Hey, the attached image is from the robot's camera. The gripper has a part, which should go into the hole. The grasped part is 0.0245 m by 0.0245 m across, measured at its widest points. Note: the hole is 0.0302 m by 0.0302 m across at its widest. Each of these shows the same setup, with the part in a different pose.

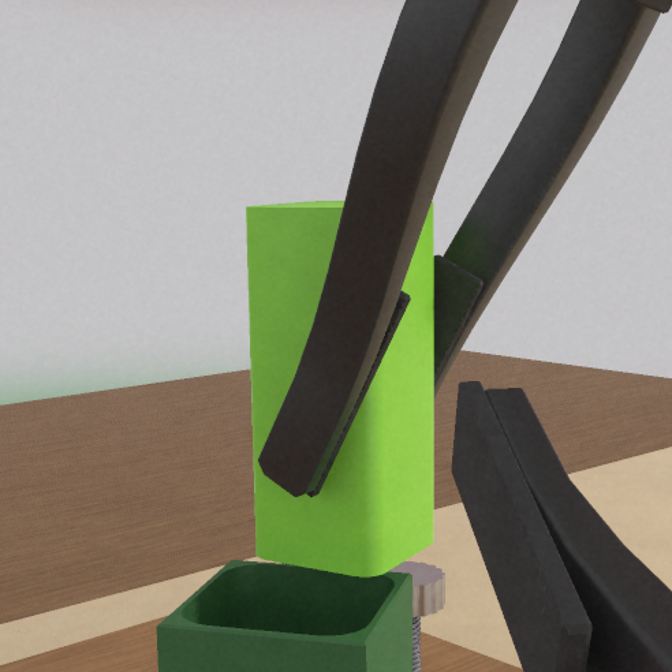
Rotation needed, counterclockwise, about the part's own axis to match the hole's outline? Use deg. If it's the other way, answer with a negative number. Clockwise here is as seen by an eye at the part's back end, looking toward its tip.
15
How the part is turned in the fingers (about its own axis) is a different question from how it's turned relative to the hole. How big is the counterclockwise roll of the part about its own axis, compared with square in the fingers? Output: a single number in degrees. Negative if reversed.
0
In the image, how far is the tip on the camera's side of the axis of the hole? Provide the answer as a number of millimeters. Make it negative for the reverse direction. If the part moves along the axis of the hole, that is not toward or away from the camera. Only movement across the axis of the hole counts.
-15

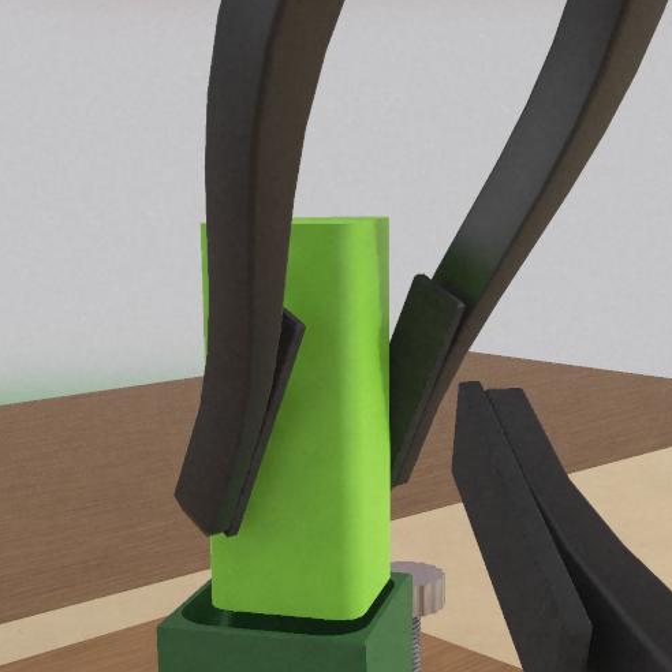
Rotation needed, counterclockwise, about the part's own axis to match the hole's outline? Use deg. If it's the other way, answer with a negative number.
0
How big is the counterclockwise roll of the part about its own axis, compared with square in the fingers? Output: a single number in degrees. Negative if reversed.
31
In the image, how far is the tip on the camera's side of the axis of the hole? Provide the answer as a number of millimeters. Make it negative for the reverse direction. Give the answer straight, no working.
1

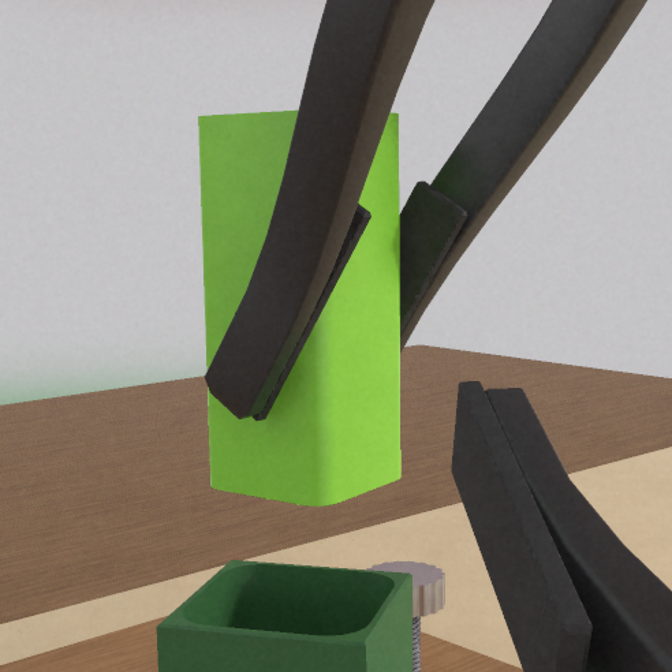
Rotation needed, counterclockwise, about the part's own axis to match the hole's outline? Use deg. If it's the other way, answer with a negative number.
20
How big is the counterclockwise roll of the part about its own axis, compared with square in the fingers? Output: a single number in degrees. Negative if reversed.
0
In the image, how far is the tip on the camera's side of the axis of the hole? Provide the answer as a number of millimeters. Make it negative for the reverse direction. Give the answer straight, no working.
-7

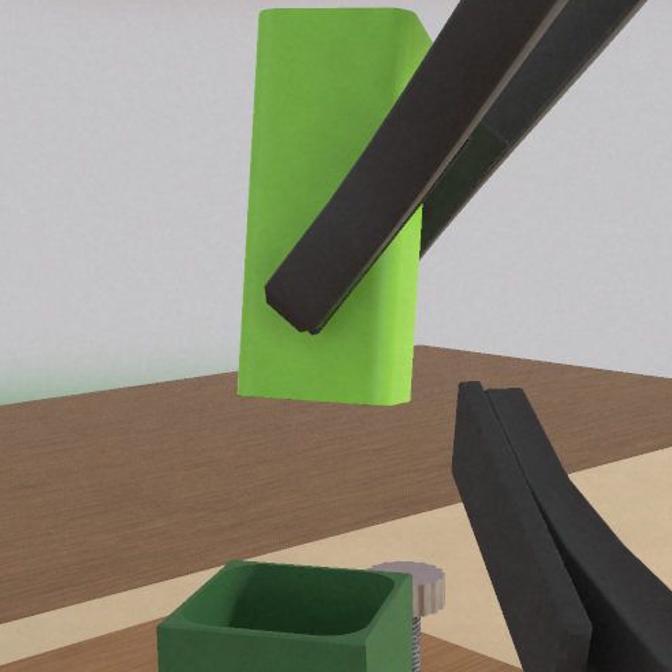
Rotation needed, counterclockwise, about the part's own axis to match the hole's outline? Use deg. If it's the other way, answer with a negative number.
-2
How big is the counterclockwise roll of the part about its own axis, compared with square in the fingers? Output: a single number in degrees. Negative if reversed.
5
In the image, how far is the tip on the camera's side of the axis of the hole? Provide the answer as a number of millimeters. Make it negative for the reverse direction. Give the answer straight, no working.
-5

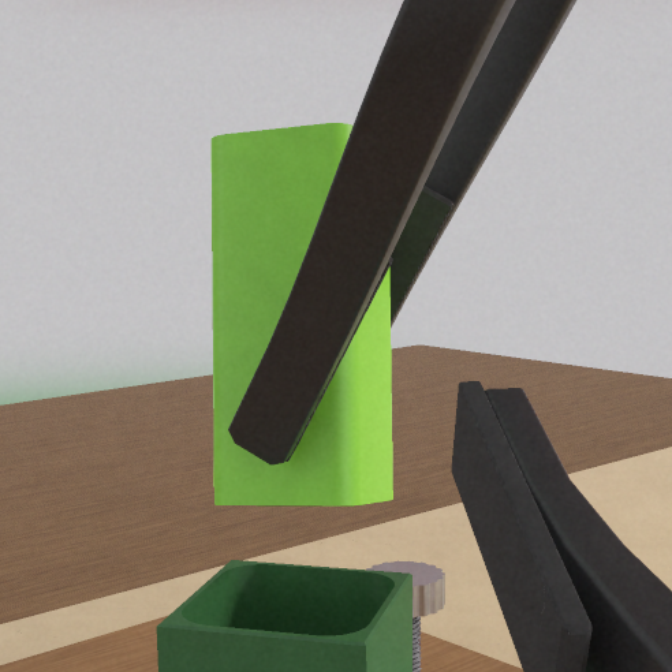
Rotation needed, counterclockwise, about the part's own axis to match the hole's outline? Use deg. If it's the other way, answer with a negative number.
3
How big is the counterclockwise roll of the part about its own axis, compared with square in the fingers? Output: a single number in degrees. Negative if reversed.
2
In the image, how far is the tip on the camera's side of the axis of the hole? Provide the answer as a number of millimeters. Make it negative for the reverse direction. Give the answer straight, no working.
-6

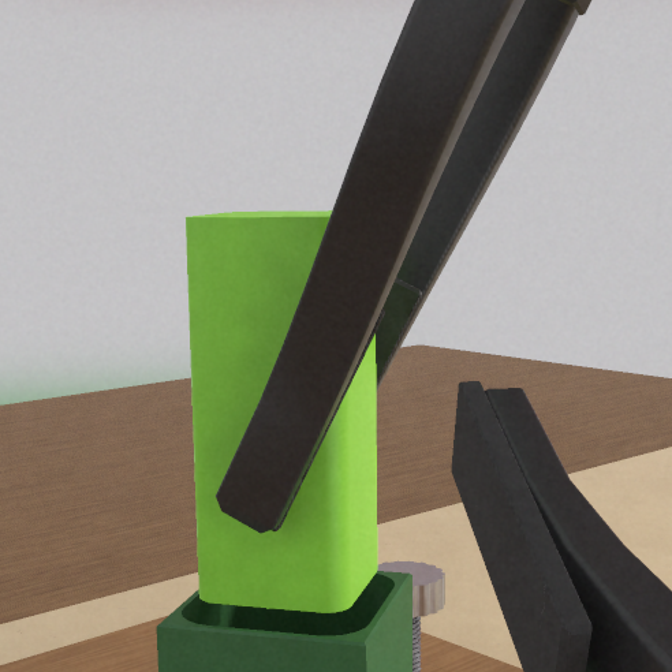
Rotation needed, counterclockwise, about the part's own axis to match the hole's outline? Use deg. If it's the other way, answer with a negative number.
0
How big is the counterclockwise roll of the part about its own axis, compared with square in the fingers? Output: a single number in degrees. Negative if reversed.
0
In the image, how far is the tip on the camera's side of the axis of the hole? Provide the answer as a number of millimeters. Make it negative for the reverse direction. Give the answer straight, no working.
0

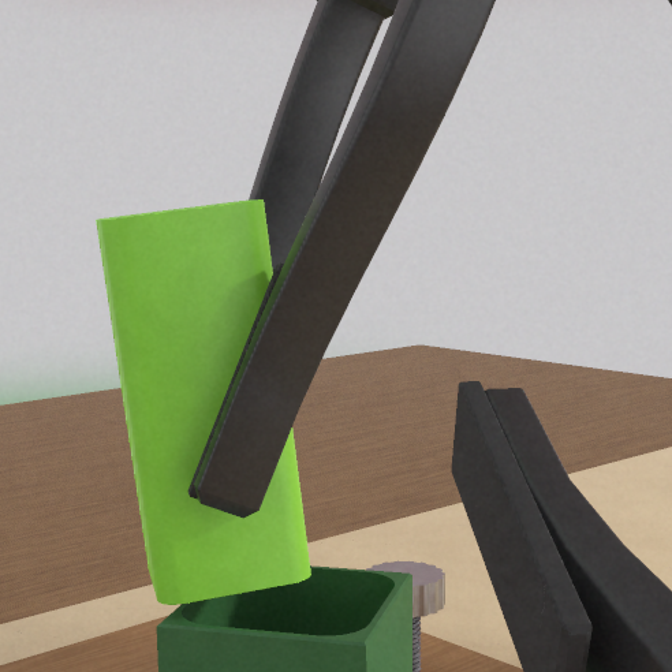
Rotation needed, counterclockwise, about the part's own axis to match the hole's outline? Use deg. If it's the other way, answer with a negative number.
-28
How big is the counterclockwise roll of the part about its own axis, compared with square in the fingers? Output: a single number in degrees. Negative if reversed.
-3
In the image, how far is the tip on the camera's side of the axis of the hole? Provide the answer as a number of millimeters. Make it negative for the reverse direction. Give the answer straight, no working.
-3

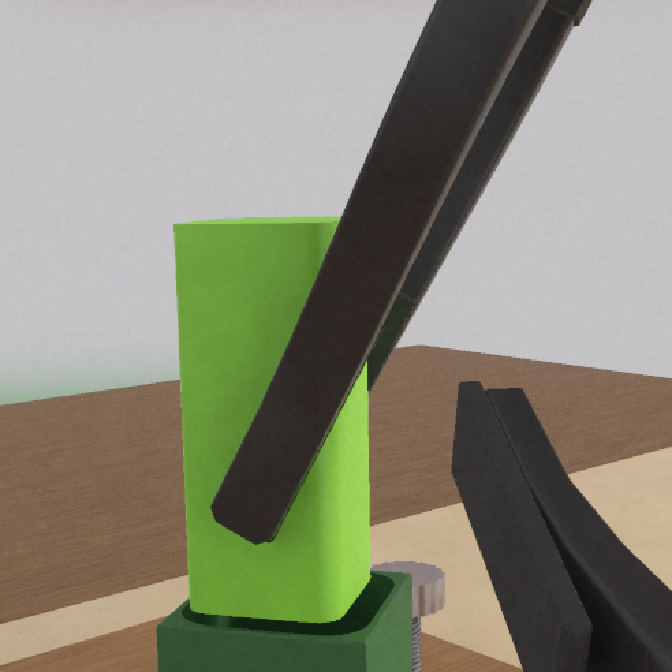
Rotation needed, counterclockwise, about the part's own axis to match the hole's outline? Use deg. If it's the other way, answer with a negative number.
0
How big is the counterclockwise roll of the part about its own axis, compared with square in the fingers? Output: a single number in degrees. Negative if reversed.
-3
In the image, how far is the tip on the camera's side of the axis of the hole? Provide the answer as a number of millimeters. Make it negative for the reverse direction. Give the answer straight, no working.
2
